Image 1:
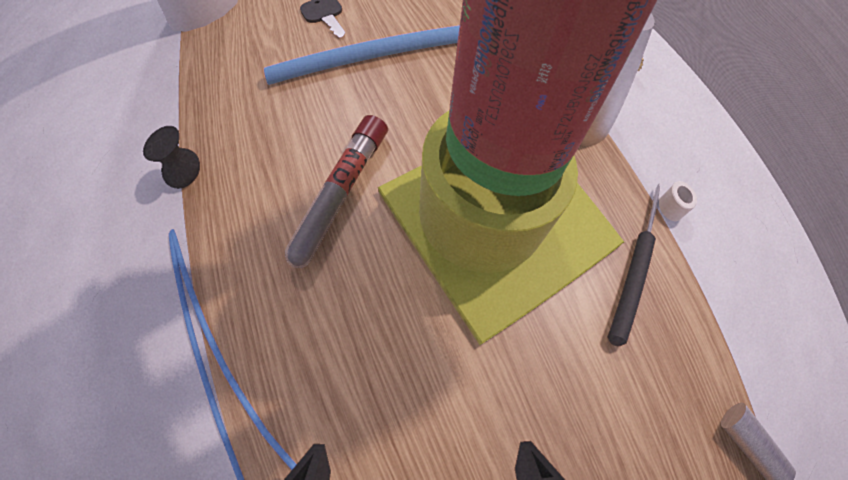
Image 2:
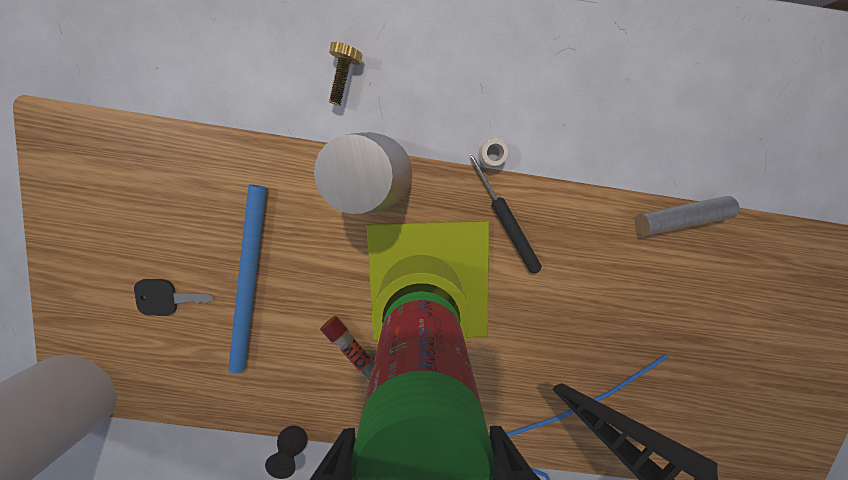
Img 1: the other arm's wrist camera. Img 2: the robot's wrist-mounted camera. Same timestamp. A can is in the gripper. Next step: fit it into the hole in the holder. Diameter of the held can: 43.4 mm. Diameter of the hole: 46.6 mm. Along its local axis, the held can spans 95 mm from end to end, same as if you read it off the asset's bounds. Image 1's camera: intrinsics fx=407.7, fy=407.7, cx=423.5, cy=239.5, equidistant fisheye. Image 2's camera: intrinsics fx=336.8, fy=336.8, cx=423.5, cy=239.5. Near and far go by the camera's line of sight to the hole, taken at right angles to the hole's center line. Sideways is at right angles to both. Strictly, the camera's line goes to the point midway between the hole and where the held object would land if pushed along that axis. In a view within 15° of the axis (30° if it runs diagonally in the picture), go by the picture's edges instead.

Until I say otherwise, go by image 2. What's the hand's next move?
It's lined up and straight, so push it straight in.
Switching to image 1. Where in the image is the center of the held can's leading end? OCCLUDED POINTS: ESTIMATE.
(507, 144)
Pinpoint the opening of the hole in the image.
(502, 157)
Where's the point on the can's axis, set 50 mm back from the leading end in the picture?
(544, 31)
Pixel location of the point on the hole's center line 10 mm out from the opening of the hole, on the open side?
(508, 141)
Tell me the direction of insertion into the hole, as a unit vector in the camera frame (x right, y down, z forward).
[-0.03, 0.40, 0.92]
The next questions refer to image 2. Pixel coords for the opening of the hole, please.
(421, 320)
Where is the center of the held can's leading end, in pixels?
(421, 326)
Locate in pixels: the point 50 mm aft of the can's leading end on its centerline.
(422, 380)
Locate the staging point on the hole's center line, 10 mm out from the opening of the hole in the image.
(421, 328)
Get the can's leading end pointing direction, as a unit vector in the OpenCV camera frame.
[-0.01, -0.21, 0.98]
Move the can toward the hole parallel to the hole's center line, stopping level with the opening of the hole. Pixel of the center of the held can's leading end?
(421, 320)
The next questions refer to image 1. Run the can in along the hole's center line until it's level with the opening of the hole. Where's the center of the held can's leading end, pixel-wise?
(503, 157)
